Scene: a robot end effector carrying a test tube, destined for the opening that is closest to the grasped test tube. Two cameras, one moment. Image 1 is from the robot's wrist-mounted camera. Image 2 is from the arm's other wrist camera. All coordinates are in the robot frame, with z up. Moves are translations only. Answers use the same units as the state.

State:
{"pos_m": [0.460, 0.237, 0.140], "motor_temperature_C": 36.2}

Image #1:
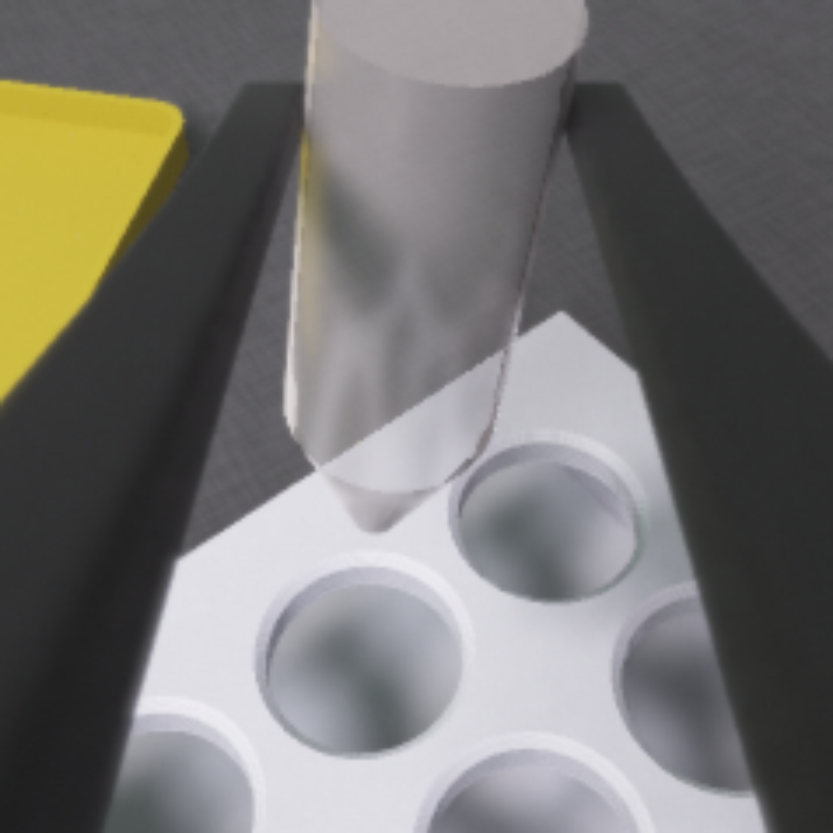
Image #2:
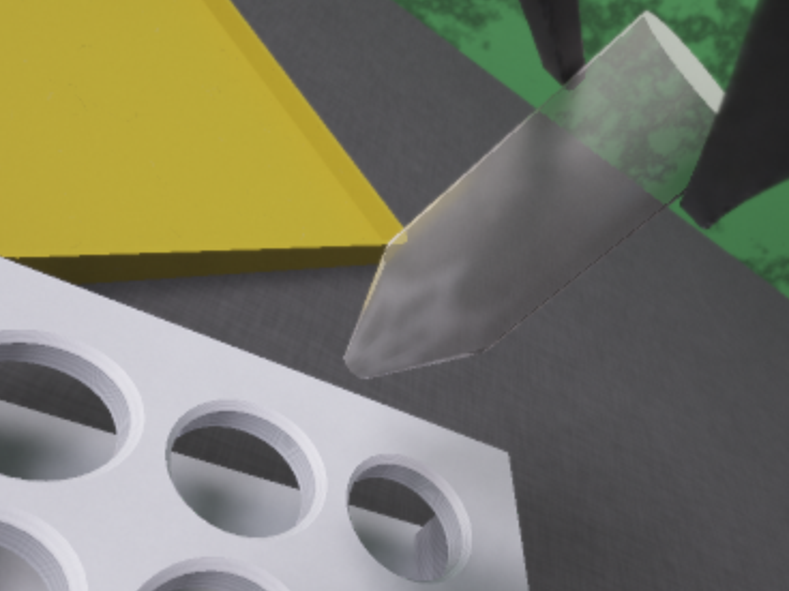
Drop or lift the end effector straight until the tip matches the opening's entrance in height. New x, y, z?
[0.460, 0.237, 0.106]

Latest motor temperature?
36.2 C
